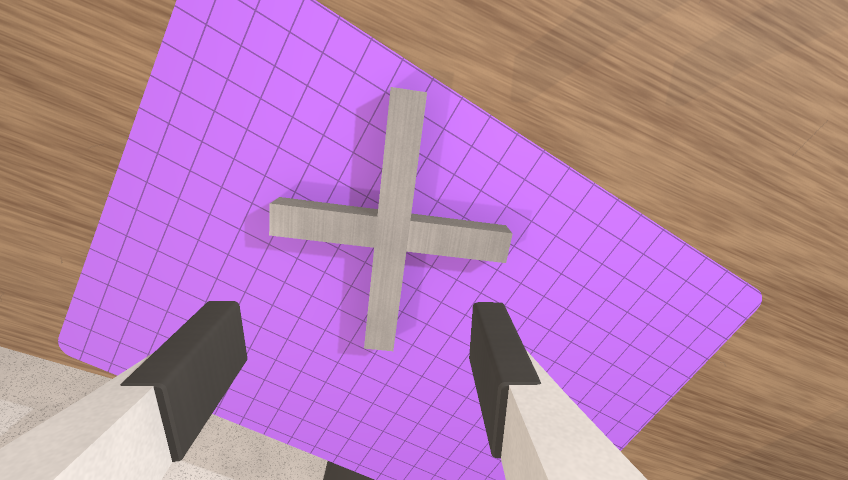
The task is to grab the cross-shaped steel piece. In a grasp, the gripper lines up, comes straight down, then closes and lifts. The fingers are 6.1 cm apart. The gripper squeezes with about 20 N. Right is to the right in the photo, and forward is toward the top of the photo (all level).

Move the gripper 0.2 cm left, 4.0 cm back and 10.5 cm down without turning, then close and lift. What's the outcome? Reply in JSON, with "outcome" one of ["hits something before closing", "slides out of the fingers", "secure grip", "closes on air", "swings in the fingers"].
{"outcome": "secure grip"}
